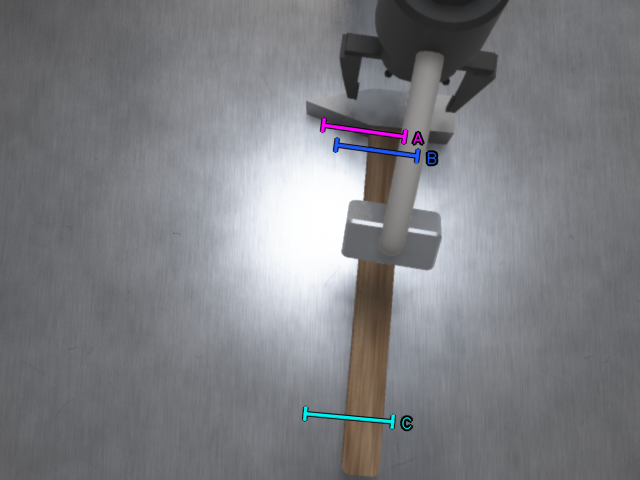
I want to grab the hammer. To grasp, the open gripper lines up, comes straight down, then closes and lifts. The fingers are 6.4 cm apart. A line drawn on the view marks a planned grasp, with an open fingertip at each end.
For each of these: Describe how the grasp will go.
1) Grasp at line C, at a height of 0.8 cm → It swings in the fingers, since they grip too far from its center of mass.
